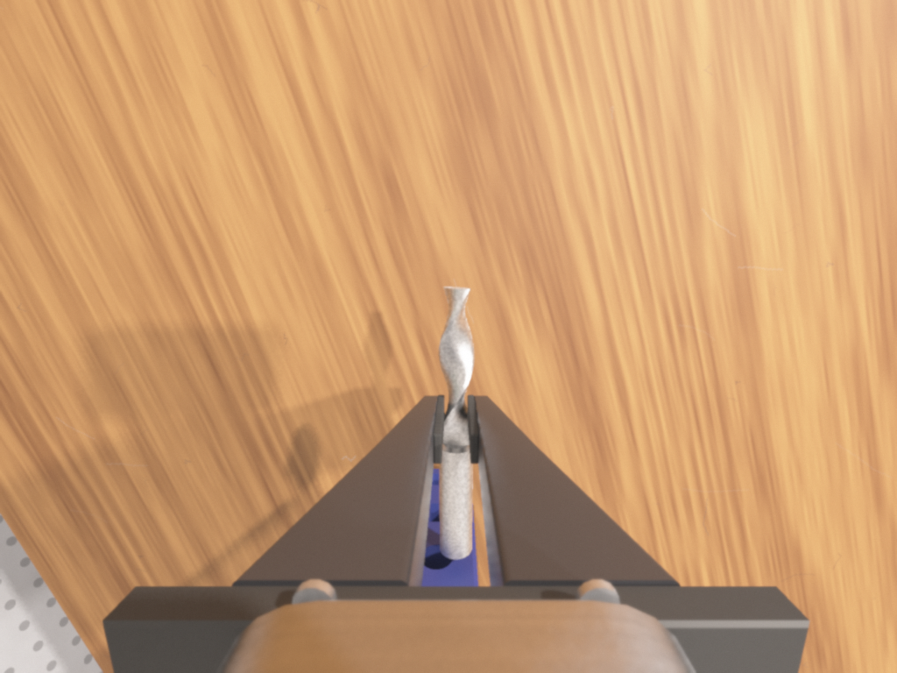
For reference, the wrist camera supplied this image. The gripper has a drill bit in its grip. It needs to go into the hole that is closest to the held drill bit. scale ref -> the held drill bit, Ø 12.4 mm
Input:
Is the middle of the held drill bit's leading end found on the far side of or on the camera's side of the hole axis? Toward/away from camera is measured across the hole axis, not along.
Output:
camera's side
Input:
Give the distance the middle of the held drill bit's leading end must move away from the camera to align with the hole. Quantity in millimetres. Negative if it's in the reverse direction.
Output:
1.9
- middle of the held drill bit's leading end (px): (455, 549)
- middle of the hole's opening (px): (436, 556)
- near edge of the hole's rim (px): (436, 569)
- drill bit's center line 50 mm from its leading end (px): (456, 428)
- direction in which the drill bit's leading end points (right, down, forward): [0.00, 0.98, 0.21]
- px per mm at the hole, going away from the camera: 2.0
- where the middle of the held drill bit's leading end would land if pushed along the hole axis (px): (455, 559)
